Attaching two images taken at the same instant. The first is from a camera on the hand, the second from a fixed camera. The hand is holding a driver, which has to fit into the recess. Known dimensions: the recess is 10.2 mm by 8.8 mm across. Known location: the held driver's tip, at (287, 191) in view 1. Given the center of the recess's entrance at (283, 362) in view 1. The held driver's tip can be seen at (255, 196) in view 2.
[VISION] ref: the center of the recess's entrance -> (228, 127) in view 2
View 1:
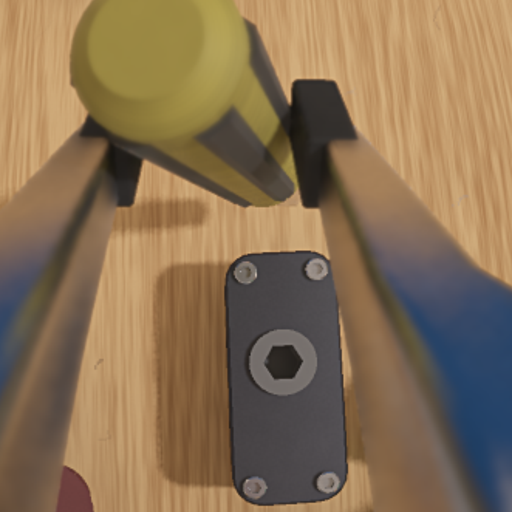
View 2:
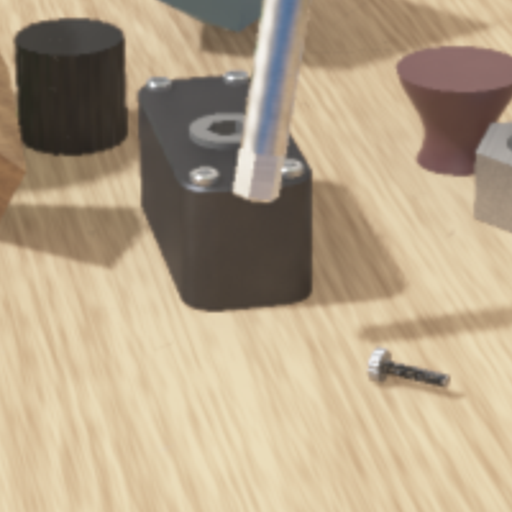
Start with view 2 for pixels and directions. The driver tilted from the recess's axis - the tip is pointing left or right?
left
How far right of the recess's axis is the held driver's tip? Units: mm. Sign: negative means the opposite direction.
5.6
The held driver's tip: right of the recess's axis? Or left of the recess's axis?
right
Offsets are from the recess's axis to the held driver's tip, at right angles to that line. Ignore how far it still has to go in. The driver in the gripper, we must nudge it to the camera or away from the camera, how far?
Away from the camera, 44.6 mm.
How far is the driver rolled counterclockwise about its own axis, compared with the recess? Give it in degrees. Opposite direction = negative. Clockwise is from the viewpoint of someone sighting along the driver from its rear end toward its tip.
-2
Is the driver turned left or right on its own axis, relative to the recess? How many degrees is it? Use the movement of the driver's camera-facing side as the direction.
left, 2°
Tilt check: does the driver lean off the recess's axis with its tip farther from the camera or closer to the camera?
closer
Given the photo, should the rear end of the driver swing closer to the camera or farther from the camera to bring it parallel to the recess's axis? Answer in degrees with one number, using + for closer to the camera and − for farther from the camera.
10
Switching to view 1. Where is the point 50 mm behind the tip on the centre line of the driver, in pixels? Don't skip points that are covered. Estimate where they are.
(262, 164)
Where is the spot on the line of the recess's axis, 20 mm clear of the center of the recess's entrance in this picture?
(291, 362)
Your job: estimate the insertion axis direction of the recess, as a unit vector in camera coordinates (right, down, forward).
[-0.01, 0.40, 0.92]
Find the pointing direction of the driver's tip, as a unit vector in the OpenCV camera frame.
[0.18, 0.26, 0.95]
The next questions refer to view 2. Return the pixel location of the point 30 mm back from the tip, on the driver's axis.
(278, 54)
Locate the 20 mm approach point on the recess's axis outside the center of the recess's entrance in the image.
(227, 42)
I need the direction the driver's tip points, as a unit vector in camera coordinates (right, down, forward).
[-0.16, 0.94, 0.29]
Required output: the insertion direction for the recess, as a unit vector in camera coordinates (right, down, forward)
[0.00, 0.89, 0.46]
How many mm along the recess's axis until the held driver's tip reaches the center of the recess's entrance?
2.5 mm
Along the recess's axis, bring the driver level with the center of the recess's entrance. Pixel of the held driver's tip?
(255, 208)
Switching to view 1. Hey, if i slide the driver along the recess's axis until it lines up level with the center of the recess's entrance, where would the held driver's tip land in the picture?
(286, 193)
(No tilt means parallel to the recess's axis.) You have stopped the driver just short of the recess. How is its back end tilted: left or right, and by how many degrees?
Left, 11°
